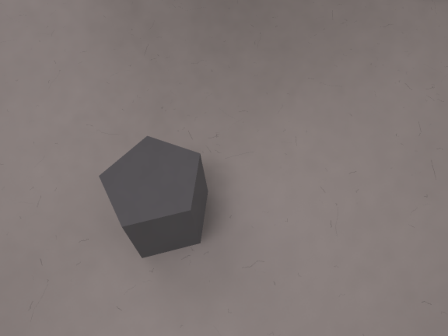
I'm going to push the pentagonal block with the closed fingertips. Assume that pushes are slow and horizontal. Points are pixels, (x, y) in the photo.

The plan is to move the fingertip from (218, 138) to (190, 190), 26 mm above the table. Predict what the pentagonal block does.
It slides, and turns clockwise by about 20° (seen from above).
